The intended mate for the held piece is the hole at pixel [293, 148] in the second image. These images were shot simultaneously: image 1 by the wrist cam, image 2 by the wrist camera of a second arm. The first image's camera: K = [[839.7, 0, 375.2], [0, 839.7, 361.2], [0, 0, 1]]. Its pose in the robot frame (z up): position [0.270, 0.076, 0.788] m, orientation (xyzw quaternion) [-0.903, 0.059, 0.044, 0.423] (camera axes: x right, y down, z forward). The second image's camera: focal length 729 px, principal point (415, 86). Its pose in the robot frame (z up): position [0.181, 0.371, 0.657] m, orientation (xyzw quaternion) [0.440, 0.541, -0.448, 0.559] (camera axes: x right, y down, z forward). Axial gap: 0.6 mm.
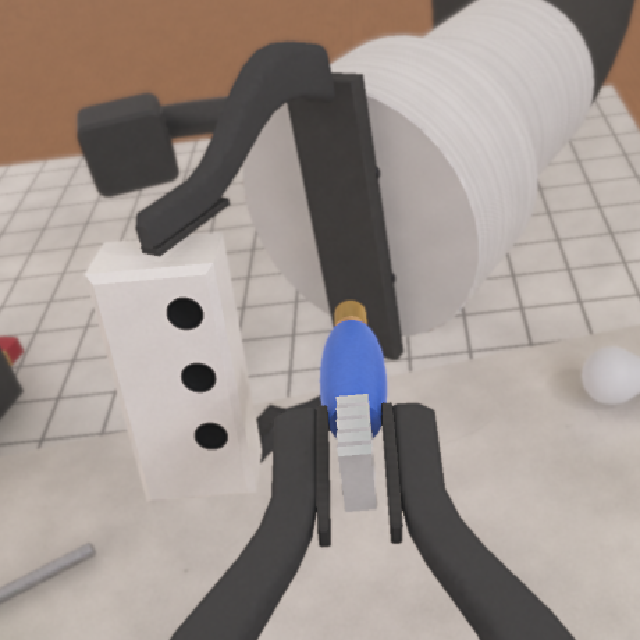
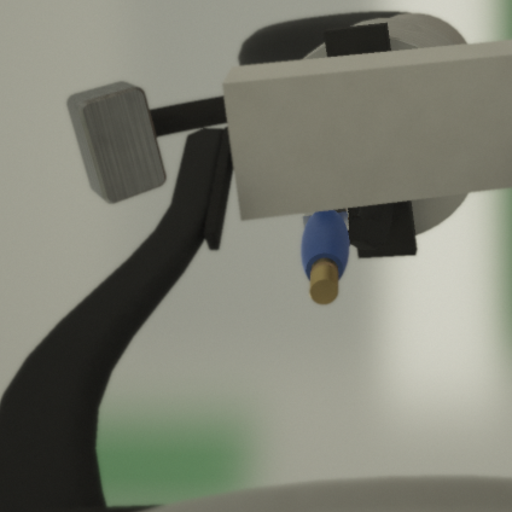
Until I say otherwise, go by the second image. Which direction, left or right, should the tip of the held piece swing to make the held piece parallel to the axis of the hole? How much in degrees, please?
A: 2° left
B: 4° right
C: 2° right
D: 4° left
C

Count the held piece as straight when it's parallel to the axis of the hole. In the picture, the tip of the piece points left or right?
left

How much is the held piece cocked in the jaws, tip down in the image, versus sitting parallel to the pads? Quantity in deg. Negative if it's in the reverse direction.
0

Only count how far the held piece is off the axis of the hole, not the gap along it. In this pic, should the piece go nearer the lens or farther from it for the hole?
Nearer

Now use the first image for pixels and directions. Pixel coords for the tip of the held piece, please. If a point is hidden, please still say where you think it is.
(350, 313)

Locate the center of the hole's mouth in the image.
(184, 313)

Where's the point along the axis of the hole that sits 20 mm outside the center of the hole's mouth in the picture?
(169, 361)

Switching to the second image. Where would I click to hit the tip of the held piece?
(324, 292)

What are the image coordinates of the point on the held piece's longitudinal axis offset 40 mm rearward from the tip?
(325, 222)

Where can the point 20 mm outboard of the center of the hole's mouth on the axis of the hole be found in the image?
(295, 124)

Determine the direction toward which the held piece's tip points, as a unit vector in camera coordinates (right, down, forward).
[0.11, 0.21, -0.97]

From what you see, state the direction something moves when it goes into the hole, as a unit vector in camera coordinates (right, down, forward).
[0.14, 0.21, -0.97]

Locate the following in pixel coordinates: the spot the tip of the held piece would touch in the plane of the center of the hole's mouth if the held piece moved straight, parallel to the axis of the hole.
(324, 293)

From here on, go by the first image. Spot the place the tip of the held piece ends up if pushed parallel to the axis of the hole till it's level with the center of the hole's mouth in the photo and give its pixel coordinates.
(350, 312)
